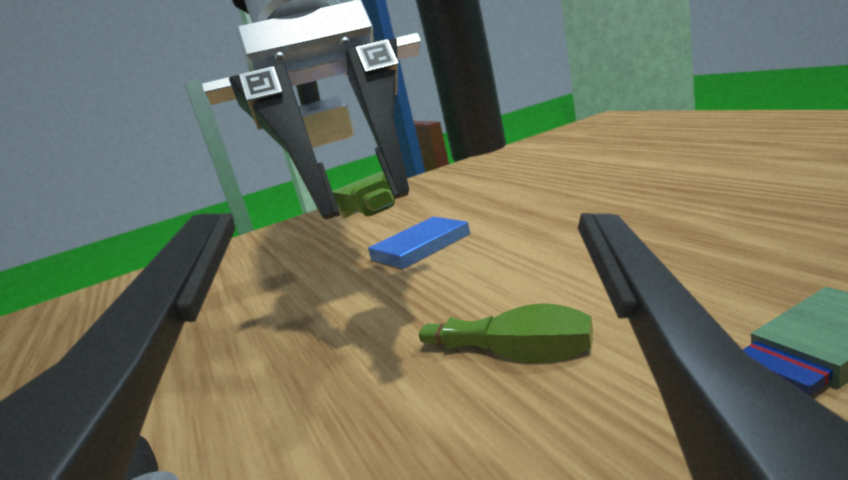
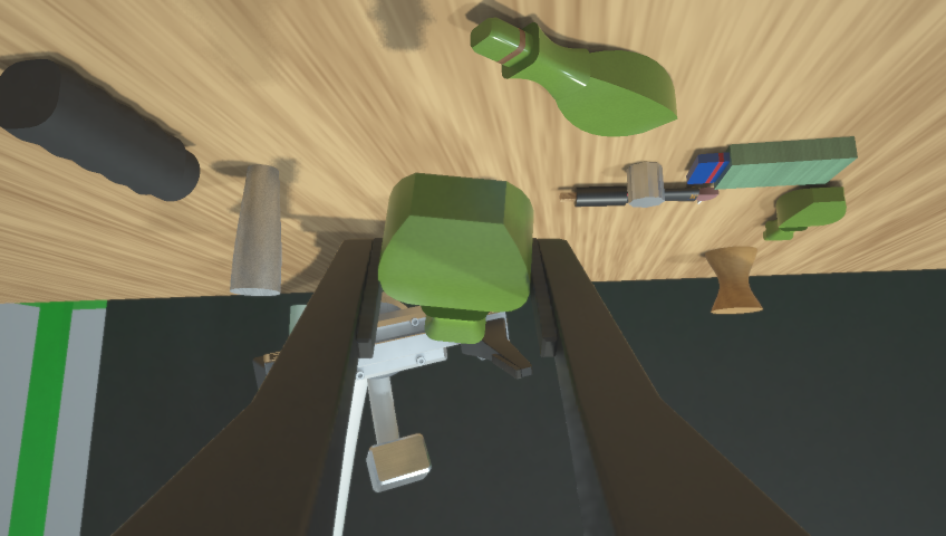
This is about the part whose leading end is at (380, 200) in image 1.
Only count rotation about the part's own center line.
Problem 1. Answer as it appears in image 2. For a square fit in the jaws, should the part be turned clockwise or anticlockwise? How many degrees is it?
6° anticlockwise
